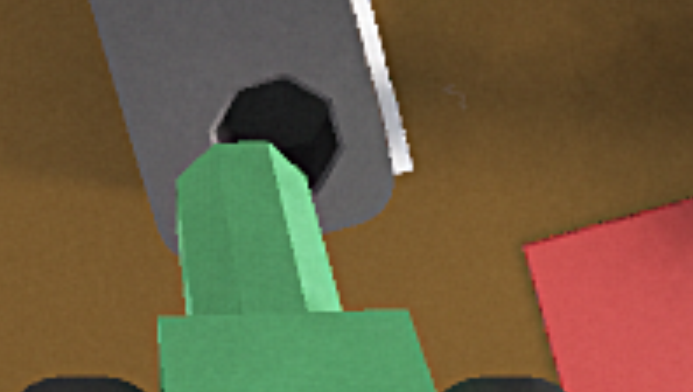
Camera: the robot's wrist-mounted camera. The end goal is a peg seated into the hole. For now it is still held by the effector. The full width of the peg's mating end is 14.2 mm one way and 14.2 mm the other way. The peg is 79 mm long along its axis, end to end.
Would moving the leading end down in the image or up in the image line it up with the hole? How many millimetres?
1.5 mm down
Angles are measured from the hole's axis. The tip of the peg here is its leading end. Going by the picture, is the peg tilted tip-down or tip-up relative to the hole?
tip-up
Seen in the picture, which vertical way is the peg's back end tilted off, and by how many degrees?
Down, 7°
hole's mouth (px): [276, 140]
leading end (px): [241, 203]
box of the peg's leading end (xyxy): [176, 142, 305, 263]
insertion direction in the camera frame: [0.00, -0.27, 0.96]
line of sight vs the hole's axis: 12°
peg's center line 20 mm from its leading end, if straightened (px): [236, 249]
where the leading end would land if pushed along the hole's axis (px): [248, 128]
